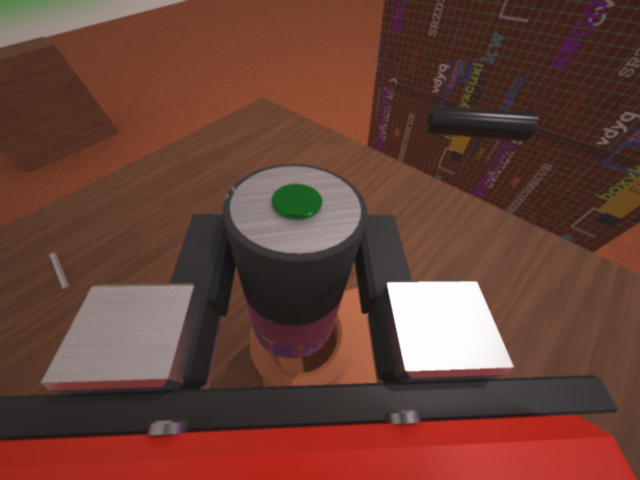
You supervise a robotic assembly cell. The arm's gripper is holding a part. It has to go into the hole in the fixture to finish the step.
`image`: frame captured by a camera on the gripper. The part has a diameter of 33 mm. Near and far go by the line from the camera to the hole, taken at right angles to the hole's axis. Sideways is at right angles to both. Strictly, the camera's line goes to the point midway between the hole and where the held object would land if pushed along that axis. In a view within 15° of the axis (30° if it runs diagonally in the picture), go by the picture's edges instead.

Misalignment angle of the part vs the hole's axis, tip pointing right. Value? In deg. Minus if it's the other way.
-9
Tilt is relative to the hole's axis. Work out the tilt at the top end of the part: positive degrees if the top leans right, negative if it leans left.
+9°
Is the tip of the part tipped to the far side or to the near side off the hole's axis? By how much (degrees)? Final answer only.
near side, 2 deg
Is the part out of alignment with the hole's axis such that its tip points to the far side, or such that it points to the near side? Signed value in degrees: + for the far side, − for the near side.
-2
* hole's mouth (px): (301, 331)
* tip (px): (293, 316)
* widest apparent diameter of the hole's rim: 76 px
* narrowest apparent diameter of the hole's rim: 71 px
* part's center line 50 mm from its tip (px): (296, 234)
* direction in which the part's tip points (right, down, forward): [-0.09, 0.66, 0.75]
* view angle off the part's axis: 24 deg
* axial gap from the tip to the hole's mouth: 24 mm
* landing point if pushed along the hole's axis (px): (300, 332)
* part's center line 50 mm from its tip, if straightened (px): (267, 249)
